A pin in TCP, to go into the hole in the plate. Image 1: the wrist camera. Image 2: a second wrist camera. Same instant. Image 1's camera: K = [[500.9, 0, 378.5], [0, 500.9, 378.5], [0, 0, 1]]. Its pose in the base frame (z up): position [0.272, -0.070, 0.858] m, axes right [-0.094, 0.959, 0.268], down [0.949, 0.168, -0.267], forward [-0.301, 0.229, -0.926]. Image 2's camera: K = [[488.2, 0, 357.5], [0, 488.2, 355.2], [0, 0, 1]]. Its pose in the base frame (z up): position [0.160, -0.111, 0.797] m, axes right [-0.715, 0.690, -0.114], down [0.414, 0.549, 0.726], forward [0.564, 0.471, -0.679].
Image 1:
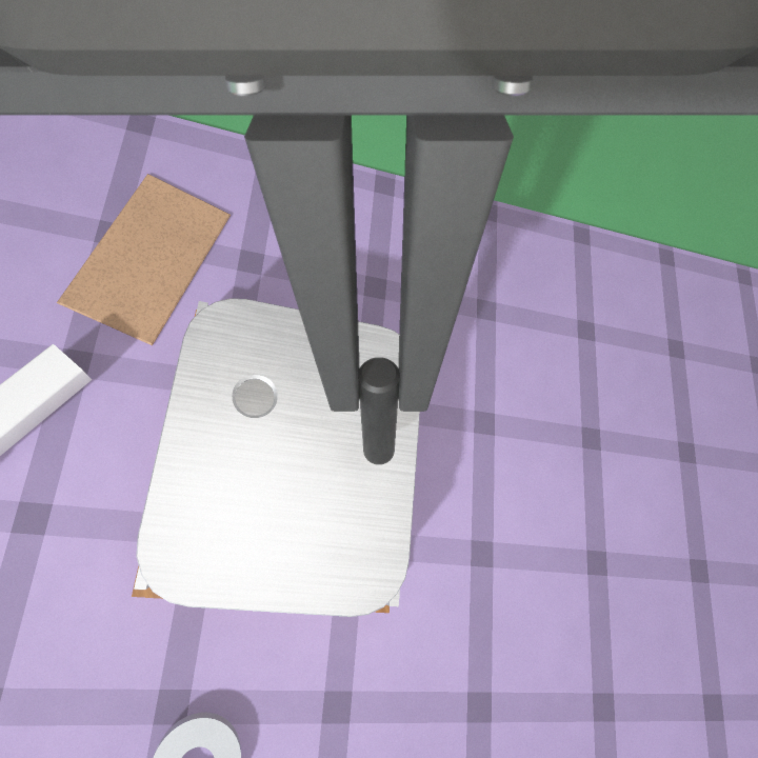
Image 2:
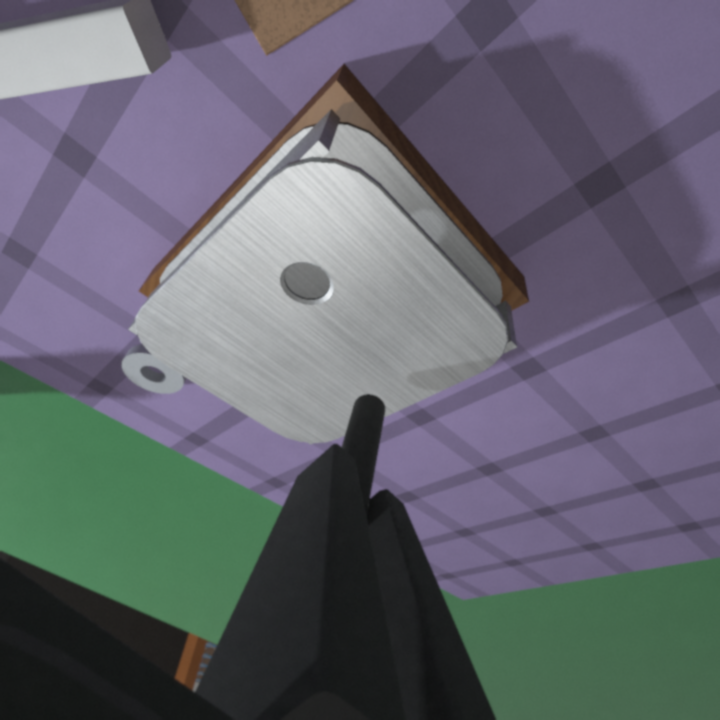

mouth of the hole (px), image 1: (255, 396)
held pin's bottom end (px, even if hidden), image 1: (378, 451)
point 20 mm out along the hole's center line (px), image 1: (257, 379)
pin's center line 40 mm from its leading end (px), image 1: (378, 388)
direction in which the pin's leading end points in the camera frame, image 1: [0.00, 0.51, 0.86]
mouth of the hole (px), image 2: (306, 284)
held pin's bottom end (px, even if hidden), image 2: (369, 406)
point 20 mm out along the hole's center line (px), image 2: (290, 337)
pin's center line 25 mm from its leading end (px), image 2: (357, 457)
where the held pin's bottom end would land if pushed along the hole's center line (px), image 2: (372, 383)
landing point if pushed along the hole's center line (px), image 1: (371, 454)
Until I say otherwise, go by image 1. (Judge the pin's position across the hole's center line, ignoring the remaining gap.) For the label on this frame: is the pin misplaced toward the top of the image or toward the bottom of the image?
Bottom
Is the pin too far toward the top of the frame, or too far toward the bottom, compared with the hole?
Too far toward the bottom
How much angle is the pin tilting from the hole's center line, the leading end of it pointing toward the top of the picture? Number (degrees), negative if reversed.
-14
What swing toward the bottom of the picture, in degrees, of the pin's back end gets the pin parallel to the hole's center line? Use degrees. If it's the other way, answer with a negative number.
14
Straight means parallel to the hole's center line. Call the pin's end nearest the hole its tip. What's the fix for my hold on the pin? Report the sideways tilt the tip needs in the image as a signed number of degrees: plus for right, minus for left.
-15°
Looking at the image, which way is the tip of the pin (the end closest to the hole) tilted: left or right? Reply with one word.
right
